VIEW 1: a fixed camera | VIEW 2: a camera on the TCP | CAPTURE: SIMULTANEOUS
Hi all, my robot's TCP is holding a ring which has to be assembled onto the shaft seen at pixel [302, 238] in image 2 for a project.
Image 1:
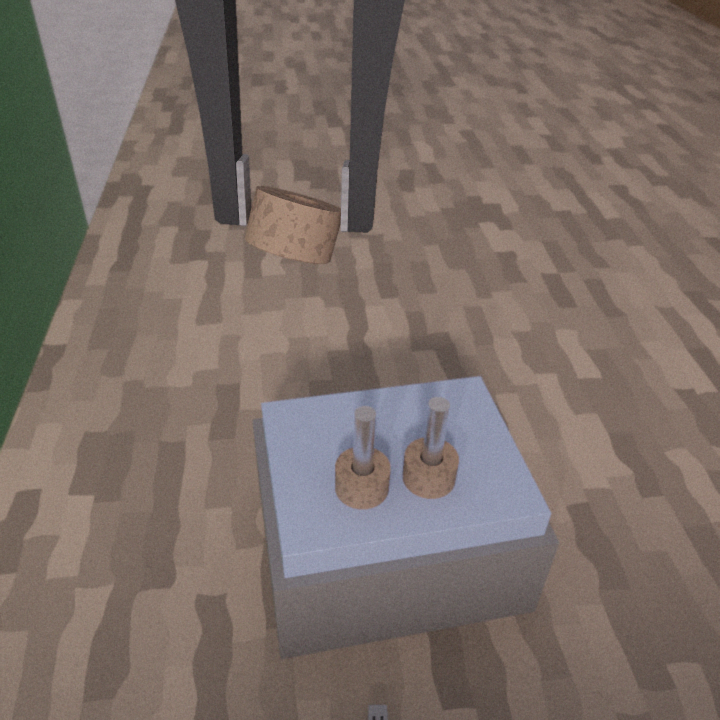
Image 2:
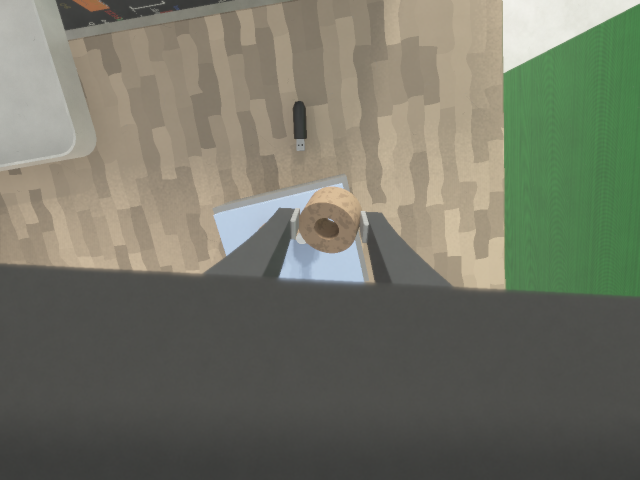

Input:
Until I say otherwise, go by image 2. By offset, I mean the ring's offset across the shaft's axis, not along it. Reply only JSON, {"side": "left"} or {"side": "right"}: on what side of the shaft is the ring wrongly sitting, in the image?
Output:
{"side": "right"}

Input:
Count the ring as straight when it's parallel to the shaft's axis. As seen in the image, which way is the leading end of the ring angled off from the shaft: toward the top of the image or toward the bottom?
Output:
top

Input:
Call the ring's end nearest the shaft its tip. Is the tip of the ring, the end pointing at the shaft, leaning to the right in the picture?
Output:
Yes

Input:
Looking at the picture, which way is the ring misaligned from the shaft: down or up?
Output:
Up

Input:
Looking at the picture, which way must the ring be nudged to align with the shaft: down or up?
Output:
Down

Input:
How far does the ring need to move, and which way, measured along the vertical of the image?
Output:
34.6 mm toward the bottom
